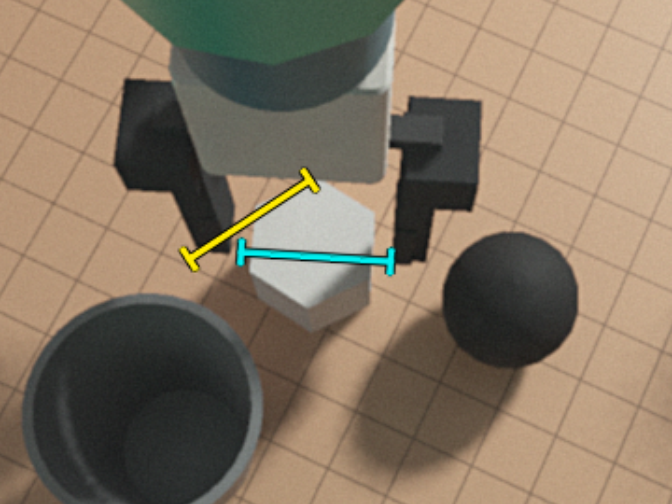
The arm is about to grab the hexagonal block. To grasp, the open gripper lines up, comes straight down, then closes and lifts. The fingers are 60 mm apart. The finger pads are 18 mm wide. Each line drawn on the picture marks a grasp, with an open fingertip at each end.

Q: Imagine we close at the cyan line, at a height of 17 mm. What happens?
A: It's held firmly, and lifts cleanly.
